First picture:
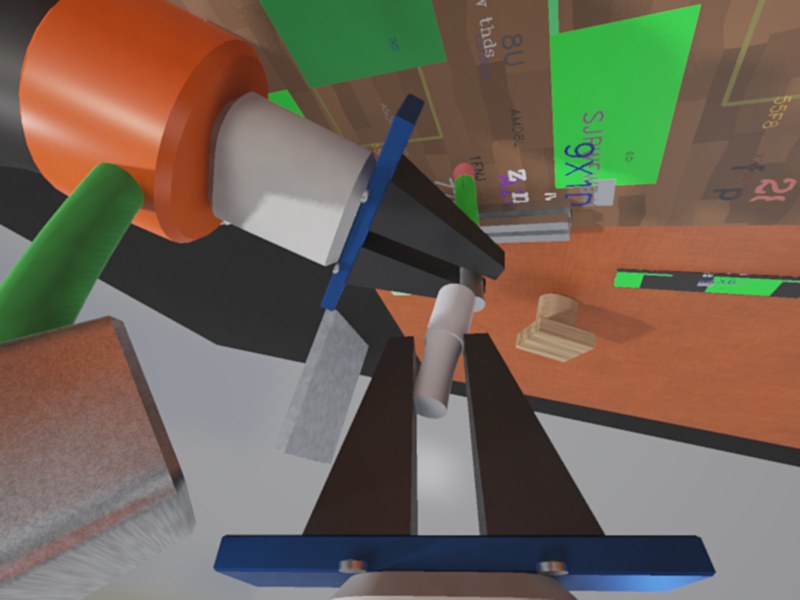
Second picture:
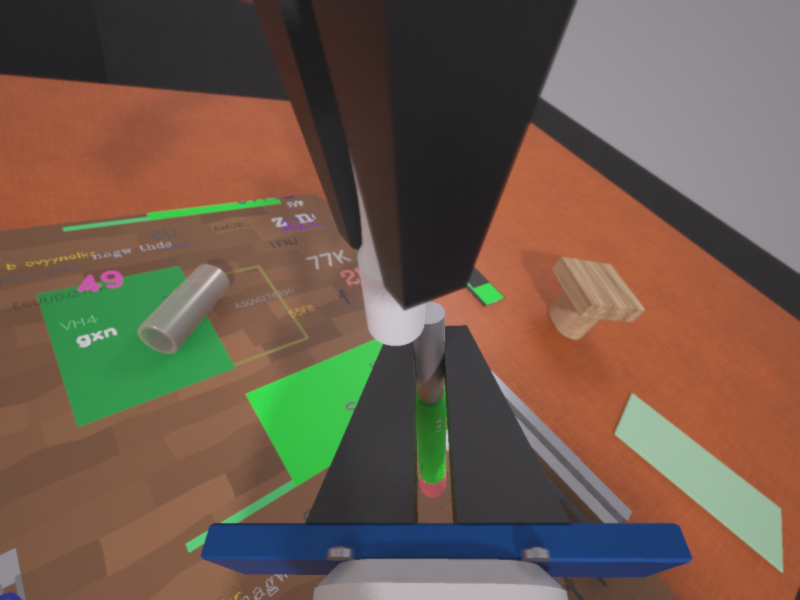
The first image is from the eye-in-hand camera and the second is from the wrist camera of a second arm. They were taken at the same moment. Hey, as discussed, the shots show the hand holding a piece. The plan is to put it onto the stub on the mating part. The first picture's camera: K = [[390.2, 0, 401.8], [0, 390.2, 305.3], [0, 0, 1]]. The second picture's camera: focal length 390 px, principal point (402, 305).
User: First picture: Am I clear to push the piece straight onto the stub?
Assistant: Not yet. Swing the piece's rear end 12° right and 4° away from the camera, pivoting on its leading end. Move the piece 5 mm right and 12 mm away from the camera. Then slide it straight on.
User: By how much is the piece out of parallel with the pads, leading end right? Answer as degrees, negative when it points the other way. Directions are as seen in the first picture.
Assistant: 15
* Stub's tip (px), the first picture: (473, 304)
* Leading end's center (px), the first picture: (457, 297)
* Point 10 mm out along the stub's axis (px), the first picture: (474, 326)
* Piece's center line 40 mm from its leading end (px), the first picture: (428, 401)
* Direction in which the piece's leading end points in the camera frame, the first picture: [0.28, -0.69, 0.67]
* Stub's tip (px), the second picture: (428, 312)
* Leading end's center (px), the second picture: (395, 321)
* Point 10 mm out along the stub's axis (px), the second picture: (427, 280)
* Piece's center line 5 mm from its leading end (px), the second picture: (395, 308)
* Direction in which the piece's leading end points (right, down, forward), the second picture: [0.01, 0.60, 0.80]
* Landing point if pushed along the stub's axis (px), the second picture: (398, 344)
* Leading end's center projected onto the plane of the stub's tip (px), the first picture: (456, 282)
